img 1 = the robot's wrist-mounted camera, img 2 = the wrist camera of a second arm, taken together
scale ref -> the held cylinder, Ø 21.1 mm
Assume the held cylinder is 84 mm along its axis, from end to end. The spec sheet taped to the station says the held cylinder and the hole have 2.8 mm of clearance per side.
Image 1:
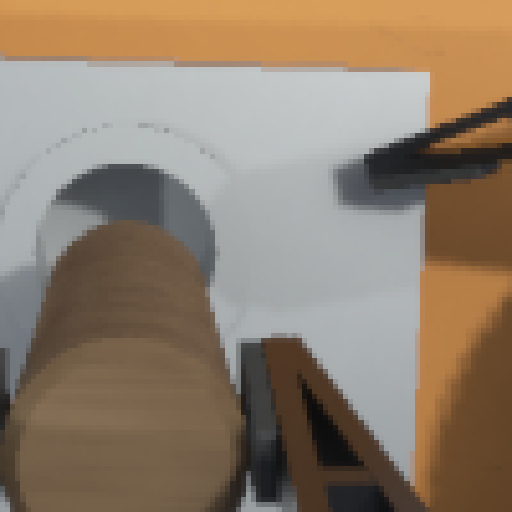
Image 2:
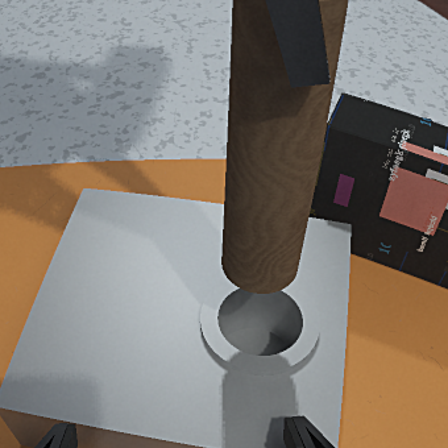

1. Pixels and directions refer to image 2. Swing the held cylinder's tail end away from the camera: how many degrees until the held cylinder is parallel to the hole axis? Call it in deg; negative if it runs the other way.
-1
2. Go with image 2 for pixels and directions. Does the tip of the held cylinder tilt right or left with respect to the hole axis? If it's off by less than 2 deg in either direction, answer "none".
none
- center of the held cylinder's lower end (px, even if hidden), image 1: (126, 298)
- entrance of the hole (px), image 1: (125, 253)
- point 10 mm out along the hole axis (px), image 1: (126, 263)
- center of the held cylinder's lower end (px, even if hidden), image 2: (259, 267)
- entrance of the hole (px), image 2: (260, 318)
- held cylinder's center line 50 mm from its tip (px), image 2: (277, 118)
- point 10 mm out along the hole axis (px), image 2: (263, 299)
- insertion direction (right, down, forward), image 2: [0.01, 0.51, 0.86]
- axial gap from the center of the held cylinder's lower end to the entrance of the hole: 24.8 mm
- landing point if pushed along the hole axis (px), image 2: (252, 317)
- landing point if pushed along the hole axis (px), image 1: (125, 270)
